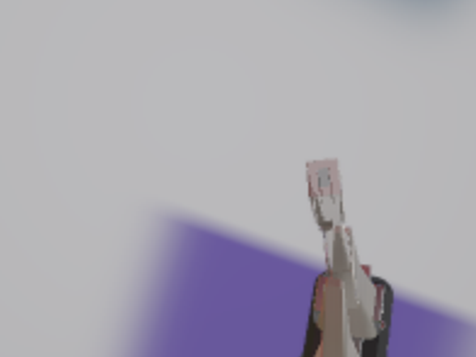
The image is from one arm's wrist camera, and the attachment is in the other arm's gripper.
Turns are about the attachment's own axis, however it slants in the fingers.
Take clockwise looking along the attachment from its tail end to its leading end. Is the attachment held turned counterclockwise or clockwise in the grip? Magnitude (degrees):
Clockwise, 14 degrees
